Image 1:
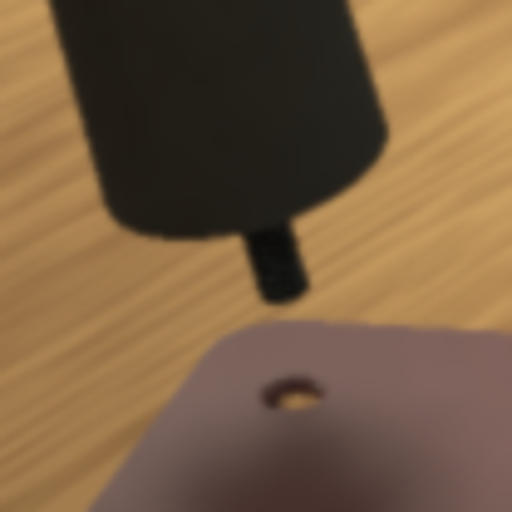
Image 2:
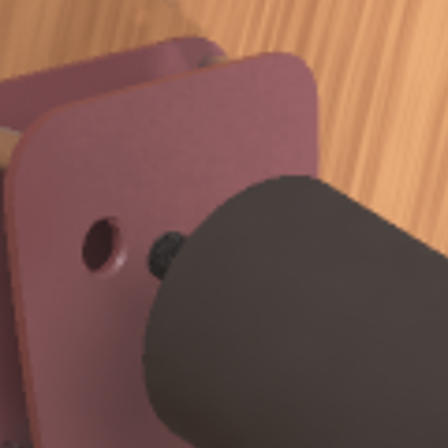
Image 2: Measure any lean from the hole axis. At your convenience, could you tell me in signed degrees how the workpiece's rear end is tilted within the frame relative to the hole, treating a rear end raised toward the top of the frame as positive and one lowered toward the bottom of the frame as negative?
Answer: -11°

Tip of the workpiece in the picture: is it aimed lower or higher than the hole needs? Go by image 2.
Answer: higher

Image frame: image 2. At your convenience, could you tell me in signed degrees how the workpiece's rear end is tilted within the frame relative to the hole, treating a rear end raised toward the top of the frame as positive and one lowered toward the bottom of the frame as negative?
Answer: -11°

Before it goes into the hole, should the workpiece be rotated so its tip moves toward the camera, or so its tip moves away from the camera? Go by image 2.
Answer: It should be rotated so its tip moves toward the camera.

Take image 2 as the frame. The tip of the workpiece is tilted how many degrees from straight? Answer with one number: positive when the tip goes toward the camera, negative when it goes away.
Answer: -2°

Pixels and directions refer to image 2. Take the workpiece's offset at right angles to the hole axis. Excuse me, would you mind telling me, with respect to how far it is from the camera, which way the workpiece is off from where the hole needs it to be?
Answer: Too near the camera

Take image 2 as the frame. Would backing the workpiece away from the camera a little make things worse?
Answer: No

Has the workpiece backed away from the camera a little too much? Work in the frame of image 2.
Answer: No

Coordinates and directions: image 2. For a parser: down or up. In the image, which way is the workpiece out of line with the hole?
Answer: up

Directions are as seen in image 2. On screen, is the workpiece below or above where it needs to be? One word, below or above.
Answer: above

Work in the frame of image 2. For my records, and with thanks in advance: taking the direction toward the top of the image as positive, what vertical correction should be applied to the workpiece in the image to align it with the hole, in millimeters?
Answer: -1.6 mm
